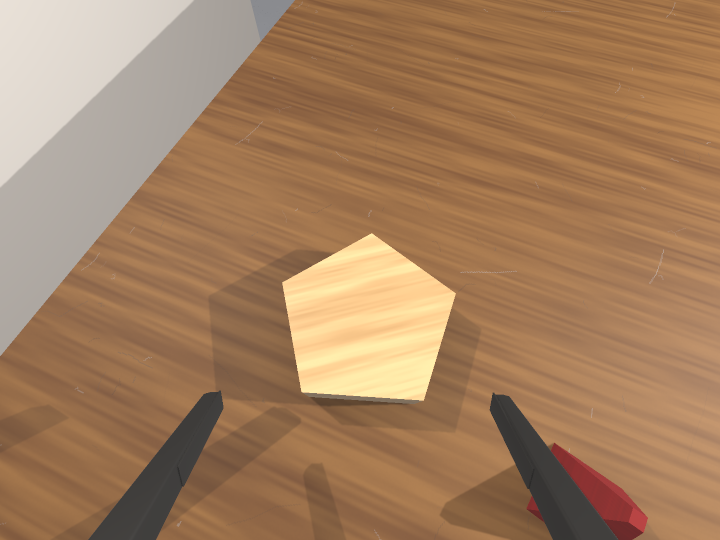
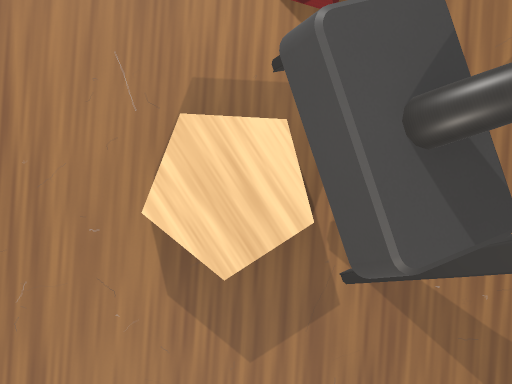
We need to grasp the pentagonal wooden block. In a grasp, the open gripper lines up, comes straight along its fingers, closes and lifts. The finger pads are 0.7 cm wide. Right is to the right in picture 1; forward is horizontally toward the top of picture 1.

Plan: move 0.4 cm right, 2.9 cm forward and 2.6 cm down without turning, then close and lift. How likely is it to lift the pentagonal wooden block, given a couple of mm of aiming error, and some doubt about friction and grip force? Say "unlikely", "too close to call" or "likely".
too close to call
